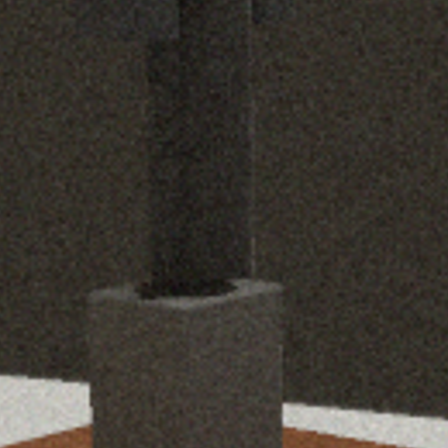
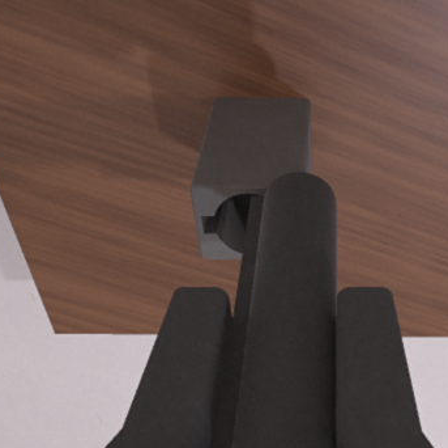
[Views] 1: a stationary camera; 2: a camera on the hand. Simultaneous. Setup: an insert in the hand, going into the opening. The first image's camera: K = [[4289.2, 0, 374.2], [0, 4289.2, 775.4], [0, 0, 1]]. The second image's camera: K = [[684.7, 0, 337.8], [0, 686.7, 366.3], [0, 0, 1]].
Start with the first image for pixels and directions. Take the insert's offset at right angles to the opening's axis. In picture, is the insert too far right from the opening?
Yes
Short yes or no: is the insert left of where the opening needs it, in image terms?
No
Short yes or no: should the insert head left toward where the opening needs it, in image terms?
Yes
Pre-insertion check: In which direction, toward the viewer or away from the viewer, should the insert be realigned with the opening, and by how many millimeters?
Toward the viewer, 9.1 mm
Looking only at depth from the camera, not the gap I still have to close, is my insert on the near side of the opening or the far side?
It's on the far side.
